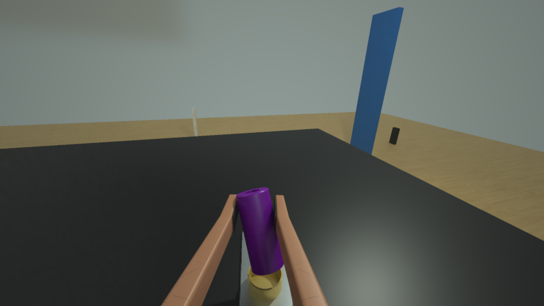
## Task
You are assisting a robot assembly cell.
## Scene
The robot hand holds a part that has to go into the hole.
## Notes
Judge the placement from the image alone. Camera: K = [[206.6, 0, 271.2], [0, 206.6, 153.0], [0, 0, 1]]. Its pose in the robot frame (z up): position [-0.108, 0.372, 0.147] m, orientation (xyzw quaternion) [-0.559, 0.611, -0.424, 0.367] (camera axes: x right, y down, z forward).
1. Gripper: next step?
Tilt the part's tail end 13° right and 23° closer to the camera, pivoting on its tip. Shift the part 2 mm left and 4 mm farther from the camera. Then push it straight in.
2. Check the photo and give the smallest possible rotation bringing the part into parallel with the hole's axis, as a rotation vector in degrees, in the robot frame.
[11, -24, 0]
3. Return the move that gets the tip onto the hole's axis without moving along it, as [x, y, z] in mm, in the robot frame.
[4.6, 1.5, 0.0]
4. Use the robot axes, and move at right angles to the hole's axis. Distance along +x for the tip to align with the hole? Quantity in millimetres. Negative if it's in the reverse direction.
5
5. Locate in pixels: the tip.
(267, 265)
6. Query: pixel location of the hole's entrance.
(265, 273)
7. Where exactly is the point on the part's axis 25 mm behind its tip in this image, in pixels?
(260, 232)
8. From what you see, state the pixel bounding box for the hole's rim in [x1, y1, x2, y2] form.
[249, 259, 281, 288]
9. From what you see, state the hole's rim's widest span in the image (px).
32
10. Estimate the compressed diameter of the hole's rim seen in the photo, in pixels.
29
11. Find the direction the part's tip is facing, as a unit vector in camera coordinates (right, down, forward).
[0.21, 0.98, -0.02]
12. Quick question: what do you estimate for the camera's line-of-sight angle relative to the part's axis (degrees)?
63
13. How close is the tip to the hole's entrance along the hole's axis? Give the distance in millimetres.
14 mm
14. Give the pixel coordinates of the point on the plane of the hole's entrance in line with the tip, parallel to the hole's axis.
(267, 278)
